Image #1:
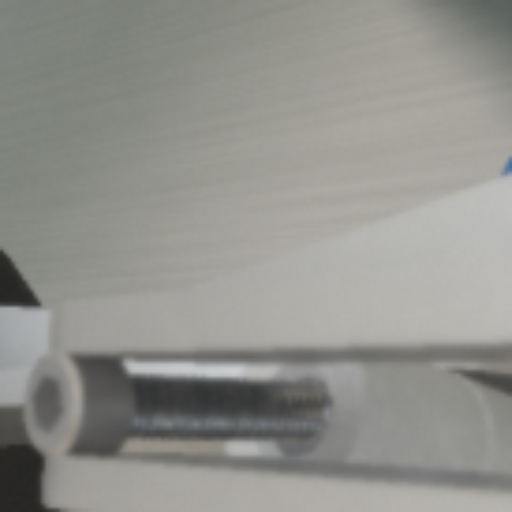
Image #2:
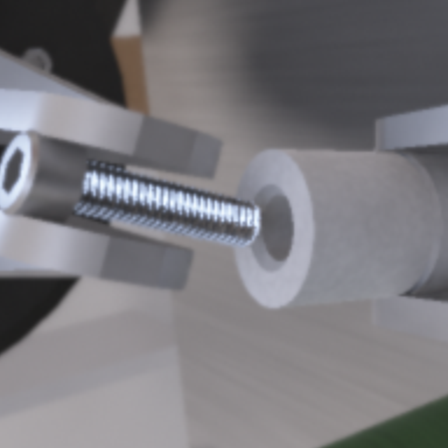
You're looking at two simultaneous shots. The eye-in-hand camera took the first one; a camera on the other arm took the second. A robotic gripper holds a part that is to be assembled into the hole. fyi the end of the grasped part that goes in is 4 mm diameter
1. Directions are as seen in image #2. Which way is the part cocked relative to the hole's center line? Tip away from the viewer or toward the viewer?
away

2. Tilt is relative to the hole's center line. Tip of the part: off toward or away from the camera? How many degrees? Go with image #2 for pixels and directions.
Away, 4°

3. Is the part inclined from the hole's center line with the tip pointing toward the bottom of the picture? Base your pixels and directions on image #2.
yes

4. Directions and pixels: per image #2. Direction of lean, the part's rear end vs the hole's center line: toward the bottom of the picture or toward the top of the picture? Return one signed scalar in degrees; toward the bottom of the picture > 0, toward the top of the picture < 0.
-13

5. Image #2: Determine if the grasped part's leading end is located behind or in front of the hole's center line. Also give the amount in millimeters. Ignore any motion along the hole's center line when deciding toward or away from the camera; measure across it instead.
2.4 mm behind

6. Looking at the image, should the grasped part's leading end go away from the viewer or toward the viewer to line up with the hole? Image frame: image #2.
toward

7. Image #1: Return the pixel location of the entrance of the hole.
[291, 413]

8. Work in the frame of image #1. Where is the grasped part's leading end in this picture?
[311, 411]

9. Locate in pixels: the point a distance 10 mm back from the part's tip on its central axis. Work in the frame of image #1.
[186, 408]

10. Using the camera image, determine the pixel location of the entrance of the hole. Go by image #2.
[270, 228]

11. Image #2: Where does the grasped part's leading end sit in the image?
[249, 225]

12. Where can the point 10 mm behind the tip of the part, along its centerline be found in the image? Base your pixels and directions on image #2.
[141, 200]

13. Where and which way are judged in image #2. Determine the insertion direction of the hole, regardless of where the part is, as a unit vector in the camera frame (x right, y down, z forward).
[0.76, 0.04, 0.65]

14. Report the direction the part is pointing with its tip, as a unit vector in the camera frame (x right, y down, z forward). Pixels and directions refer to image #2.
[0.70, 0.26, 0.67]

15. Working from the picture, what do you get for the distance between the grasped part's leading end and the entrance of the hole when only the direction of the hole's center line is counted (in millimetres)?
0.6

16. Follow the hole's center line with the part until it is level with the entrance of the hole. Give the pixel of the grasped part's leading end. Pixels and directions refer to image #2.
[255, 225]

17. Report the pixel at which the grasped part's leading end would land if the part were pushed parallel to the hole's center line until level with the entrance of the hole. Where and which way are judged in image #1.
[317, 413]
